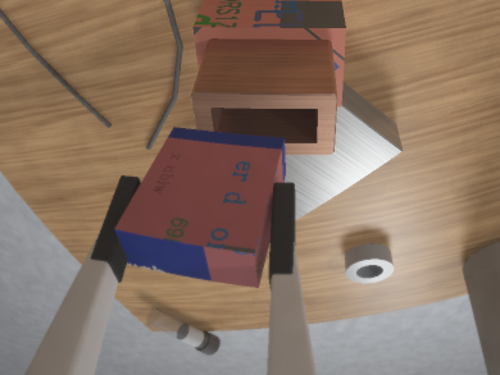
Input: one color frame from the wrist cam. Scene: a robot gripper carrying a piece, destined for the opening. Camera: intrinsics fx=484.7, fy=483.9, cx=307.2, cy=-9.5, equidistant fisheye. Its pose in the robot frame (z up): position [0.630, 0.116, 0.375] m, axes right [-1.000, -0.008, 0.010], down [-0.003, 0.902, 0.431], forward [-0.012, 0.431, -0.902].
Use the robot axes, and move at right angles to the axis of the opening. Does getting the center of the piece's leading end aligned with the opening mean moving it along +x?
No

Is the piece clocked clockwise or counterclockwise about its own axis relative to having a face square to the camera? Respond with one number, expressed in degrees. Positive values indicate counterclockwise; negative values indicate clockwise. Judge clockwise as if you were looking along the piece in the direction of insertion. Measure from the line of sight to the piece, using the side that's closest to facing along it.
+21

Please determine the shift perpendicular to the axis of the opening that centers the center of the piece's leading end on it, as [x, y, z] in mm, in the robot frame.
[-9.3, 6.2, 0.0]

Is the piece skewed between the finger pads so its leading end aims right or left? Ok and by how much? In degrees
7 degrees right

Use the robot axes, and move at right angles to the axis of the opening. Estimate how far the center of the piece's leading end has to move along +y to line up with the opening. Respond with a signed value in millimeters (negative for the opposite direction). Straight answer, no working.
+6

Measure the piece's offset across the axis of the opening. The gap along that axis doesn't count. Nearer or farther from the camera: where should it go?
farther

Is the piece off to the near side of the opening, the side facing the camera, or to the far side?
near

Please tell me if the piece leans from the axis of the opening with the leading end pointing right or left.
Right

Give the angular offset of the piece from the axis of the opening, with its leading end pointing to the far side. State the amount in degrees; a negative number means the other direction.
+4

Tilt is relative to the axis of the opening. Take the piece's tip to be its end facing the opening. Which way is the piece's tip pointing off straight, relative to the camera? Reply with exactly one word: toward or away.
away

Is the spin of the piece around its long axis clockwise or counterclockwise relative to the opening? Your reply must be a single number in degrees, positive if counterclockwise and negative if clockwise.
+1

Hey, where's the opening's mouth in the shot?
(264, 126)

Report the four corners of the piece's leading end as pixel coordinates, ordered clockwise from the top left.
(173, 126), (284, 137), (286, 173), (180, 161)

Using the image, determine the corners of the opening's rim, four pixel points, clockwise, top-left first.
(210, 107), (318, 109), (317, 143), (215, 141)

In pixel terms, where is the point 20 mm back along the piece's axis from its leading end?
(211, 196)

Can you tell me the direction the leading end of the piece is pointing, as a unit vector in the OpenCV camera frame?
[0.12, -0.35, 0.93]

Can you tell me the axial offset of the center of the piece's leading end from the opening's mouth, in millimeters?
19

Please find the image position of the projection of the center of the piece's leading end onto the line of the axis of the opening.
(261, 165)

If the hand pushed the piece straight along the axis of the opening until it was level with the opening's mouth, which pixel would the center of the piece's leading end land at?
(236, 111)

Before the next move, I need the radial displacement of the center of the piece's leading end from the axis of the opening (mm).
11
